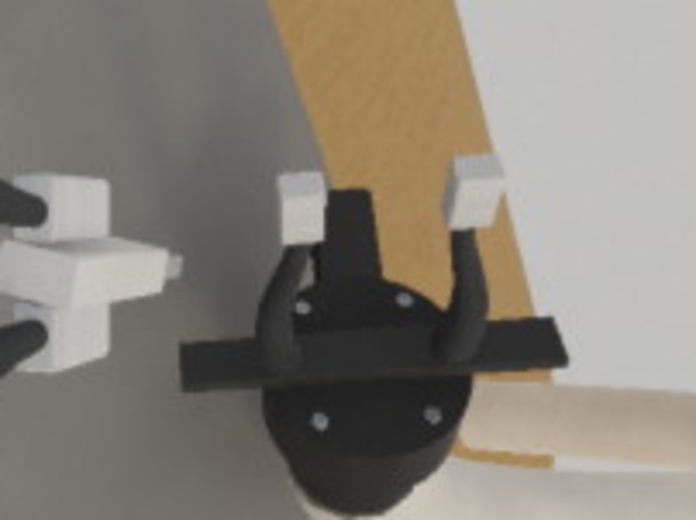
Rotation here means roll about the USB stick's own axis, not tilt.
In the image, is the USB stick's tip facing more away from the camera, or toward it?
away
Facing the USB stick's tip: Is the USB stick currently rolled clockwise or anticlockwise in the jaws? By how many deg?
anticlockwise, 11°
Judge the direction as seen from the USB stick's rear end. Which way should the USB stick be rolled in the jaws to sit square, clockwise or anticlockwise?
anticlockwise
